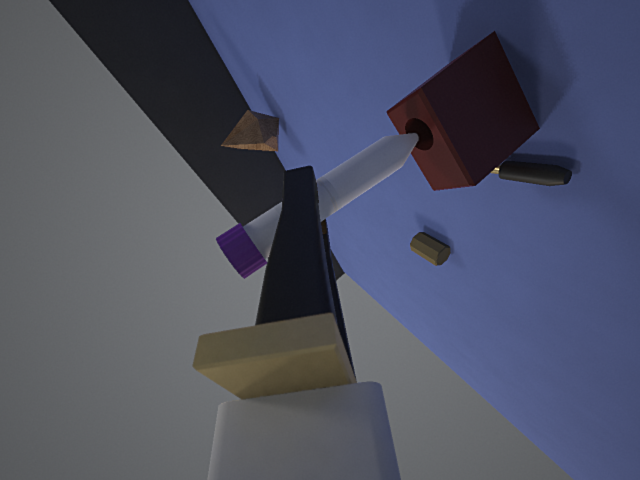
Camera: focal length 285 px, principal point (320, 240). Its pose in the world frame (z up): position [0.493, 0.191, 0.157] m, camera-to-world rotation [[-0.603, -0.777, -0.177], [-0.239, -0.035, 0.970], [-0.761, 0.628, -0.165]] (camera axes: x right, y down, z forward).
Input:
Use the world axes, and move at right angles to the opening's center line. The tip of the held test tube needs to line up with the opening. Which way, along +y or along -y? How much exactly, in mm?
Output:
-y, 0.2 mm

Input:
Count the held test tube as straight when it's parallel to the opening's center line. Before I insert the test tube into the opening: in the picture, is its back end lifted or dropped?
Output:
Lifted

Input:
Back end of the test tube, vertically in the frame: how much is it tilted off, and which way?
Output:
5°, up

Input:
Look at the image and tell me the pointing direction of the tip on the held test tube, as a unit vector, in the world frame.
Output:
[-0.09, 0.00, -1.00]

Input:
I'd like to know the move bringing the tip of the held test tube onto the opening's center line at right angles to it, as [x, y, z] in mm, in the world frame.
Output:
[-0.1, -0.2, 0.0]

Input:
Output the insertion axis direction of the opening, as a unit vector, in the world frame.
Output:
[0.00, 0.00, -1.00]
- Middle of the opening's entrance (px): (418, 134)
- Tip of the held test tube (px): (415, 137)
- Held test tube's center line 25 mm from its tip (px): (379, 160)
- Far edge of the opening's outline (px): (410, 141)
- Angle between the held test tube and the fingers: 62 degrees
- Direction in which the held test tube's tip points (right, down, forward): [0.81, -0.56, 0.18]
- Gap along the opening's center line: 2.3 mm
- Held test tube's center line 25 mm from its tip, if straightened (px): (382, 164)
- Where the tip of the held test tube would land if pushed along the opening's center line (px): (418, 134)
